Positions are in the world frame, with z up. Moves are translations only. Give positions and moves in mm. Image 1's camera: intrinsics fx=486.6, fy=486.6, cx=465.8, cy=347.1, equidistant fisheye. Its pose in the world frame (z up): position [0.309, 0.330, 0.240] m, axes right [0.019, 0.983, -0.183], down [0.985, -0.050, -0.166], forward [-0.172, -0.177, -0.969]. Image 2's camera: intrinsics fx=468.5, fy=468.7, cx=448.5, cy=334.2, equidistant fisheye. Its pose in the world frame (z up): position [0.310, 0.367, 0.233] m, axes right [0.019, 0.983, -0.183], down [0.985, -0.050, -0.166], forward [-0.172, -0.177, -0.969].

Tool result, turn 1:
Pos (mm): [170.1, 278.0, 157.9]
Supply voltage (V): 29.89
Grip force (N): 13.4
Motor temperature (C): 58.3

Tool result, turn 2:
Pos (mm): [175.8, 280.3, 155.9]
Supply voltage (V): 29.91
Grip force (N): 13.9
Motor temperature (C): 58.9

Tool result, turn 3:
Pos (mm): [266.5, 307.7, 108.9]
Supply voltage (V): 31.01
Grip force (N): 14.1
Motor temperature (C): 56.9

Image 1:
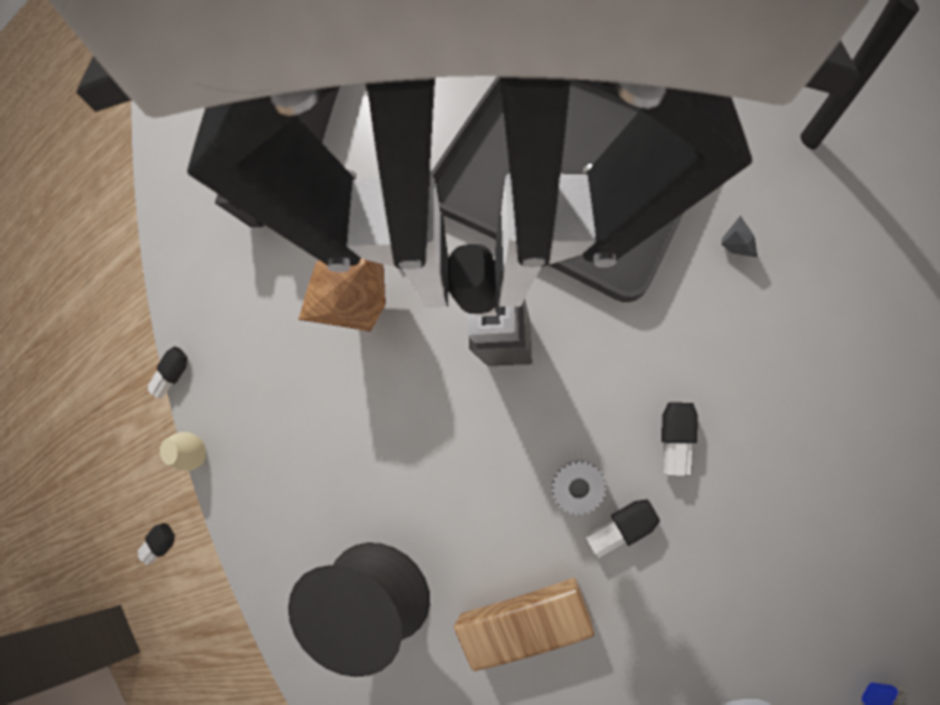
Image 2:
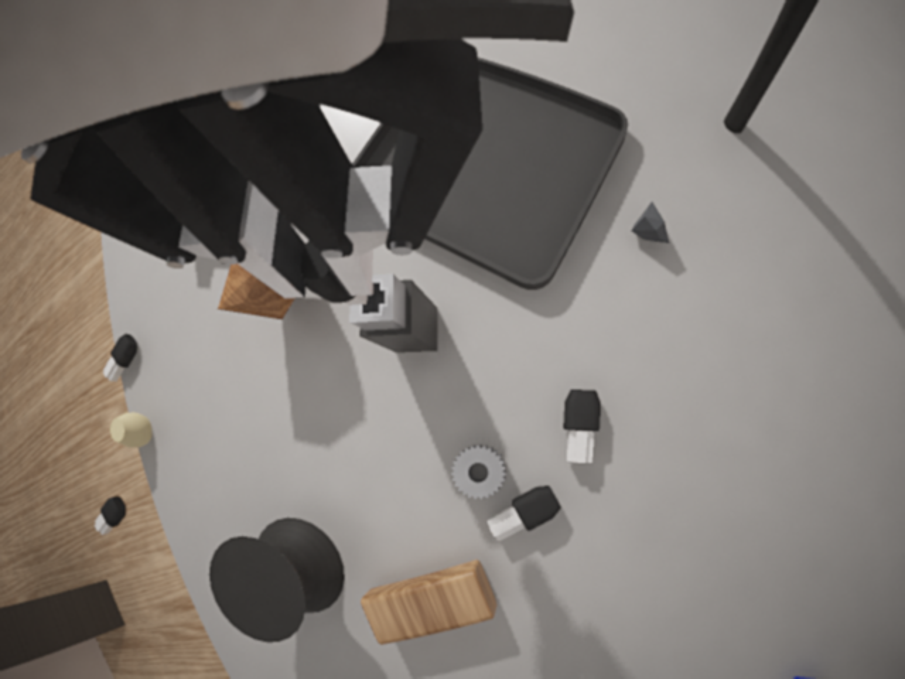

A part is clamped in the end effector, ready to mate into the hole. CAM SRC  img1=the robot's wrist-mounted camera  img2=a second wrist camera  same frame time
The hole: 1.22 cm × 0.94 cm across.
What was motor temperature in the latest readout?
56.9 C
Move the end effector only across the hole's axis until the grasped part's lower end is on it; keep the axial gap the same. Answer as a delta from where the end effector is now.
[-0.2, -0.2, 0.0]
